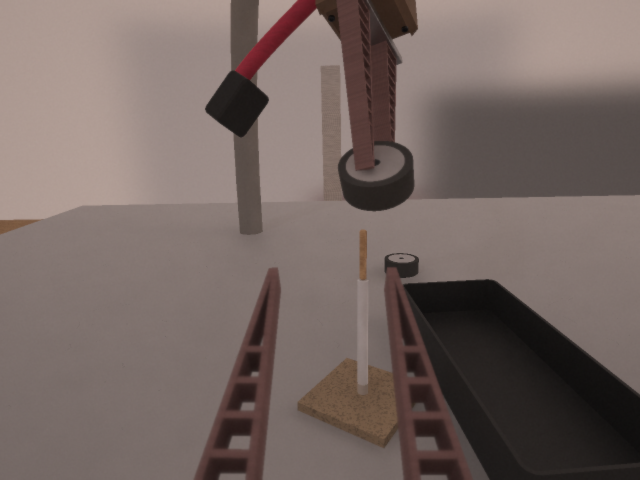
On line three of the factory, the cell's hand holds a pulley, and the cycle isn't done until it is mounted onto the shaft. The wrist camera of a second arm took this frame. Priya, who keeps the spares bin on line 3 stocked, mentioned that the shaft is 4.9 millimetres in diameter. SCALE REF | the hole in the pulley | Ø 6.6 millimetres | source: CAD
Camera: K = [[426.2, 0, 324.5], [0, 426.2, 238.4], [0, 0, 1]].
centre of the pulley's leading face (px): (378, 187)
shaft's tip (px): (363, 229)
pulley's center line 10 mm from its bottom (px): (376, 175)
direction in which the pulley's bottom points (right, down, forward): [0.19, 0.68, 0.70]
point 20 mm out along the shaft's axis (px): (363, 199)
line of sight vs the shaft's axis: 75°
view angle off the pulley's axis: 50°
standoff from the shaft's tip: 28.4 mm
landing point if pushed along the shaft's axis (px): (377, 231)
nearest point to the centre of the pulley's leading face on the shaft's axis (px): (363, 186)
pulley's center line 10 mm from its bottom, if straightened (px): (378, 171)

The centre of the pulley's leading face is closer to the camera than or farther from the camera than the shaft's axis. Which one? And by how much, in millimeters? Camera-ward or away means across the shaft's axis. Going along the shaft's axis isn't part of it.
Hard to tell from this view: probably between 12.0 mm closer and 1.0 mm closer. A closer look or another angle would help.

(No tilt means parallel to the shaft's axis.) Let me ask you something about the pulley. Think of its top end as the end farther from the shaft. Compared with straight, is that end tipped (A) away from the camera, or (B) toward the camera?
B

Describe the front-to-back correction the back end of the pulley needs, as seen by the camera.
Leaning away from the camera

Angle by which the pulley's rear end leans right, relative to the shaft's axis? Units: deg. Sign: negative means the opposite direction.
-7

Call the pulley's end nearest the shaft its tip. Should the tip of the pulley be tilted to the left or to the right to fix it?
The tip should be tilted to the left.
